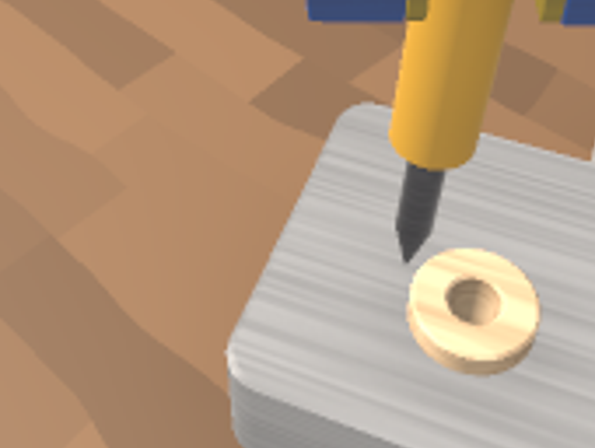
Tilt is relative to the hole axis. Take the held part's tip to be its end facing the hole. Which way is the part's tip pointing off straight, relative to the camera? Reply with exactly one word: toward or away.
toward

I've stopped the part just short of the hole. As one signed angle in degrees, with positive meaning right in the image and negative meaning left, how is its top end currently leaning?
3°

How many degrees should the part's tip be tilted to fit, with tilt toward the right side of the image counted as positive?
3°

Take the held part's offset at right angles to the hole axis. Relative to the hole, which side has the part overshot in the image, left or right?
Left
